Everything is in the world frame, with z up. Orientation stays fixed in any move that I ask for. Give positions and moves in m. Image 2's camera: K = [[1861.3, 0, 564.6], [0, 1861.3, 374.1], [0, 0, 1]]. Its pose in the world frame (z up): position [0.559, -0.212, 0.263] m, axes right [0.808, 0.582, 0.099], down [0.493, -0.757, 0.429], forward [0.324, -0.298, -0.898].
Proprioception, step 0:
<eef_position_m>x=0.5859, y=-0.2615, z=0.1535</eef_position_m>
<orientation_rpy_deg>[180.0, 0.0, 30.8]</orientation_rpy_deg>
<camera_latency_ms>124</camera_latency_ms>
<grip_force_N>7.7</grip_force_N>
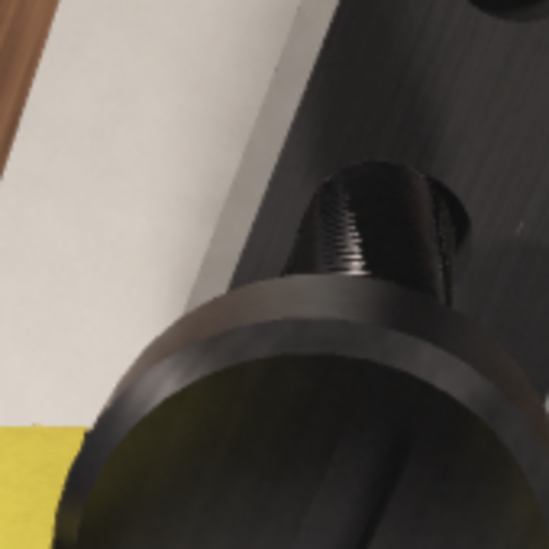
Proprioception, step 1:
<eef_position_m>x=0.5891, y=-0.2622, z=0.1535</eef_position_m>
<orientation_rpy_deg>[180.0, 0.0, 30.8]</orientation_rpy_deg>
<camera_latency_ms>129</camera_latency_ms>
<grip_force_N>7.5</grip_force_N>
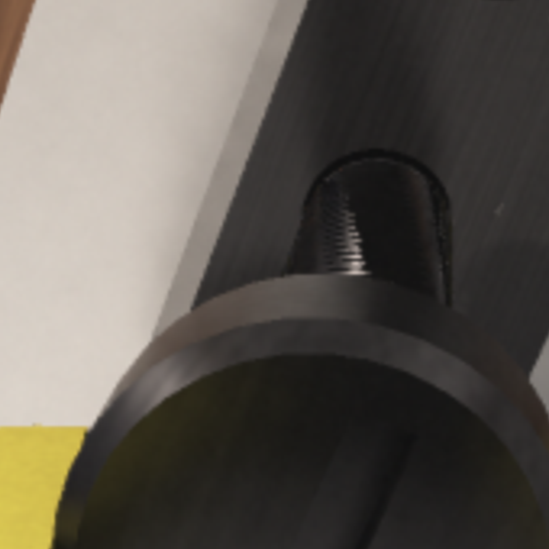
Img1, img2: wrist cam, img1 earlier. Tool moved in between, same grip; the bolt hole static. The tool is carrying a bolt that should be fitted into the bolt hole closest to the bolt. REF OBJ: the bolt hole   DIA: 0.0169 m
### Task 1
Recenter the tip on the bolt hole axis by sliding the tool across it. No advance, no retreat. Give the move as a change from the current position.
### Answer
x=0.0017, y=-0.0025, z=0.0000
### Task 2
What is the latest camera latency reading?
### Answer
129 ms
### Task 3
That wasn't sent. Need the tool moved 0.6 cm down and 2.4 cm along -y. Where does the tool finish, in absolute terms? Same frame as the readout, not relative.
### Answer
x=0.5891, y=-0.2862, z=0.1475
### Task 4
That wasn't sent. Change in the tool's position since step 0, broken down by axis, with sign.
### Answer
x=0.0032, y=-0.0007, z=0.0000
